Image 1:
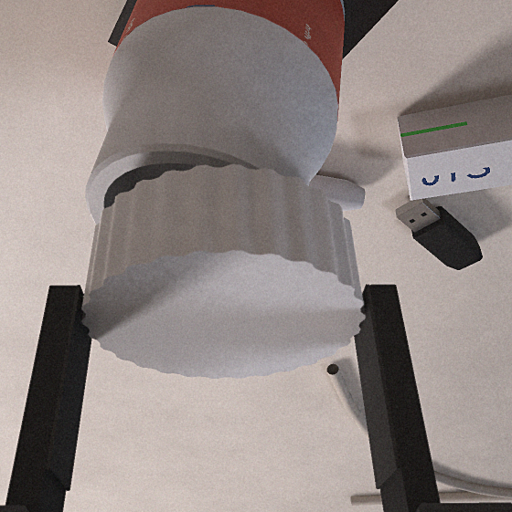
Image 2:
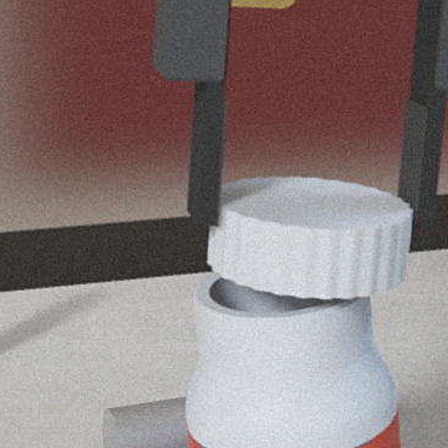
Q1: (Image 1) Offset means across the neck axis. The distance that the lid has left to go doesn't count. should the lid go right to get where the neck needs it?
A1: no
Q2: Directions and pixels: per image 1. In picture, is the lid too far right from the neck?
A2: Yes
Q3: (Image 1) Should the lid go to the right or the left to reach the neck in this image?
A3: The left
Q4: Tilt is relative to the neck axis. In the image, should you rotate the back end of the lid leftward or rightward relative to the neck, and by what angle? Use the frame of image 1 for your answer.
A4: Leftward, 9°
